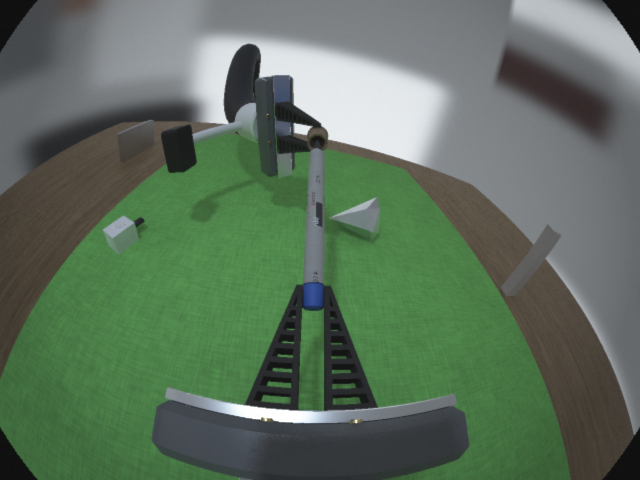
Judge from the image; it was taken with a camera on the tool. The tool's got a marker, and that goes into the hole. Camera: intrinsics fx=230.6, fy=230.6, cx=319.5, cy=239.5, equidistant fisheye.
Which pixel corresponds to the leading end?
[317, 140]
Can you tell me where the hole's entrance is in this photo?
[317, 143]
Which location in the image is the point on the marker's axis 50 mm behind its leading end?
[316, 179]
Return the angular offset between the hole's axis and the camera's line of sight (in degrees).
16.5°
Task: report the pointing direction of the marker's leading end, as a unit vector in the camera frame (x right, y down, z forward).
[0.01, -0.88, 0.47]
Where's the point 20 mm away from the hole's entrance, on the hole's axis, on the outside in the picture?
[317, 149]
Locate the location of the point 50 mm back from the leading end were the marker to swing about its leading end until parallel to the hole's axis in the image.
[317, 159]
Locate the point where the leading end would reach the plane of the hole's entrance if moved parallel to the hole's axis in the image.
[317, 140]
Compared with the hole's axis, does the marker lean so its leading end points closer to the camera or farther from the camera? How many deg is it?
closer, 21.7°
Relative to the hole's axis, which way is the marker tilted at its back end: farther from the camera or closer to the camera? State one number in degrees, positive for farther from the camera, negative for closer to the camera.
21.7
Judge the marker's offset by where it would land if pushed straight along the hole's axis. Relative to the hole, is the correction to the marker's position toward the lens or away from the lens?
Away from the lens
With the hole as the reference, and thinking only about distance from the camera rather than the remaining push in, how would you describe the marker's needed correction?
Further from the camera
